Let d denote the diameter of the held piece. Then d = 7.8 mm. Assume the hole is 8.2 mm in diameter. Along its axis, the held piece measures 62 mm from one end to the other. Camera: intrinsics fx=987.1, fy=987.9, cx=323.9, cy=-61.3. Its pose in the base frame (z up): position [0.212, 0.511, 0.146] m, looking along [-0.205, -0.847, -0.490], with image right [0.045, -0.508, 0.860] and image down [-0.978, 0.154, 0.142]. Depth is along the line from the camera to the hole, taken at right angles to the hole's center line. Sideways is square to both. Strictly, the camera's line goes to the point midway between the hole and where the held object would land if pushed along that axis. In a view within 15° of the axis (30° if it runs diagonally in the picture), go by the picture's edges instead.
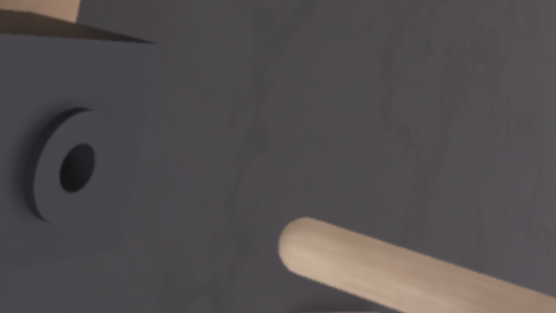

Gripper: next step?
It's lined up and straight, so guide it straight in.

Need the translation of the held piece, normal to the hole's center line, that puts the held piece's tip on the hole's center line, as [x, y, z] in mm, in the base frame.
[0.0, 0.2, 0.0]

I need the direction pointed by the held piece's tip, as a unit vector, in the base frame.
[0.00, 0.00, -1.00]
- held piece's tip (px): (283, 238)
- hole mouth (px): (77, 168)
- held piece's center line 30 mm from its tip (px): (479, 305)
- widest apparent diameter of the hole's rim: 53 px
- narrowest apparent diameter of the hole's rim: 32 px
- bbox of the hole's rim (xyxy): [59, 143, 95, 193]
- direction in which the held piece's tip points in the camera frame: [-0.86, -0.14, 0.49]
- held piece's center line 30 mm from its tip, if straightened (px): (479, 306)
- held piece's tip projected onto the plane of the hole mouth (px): (78, 167)
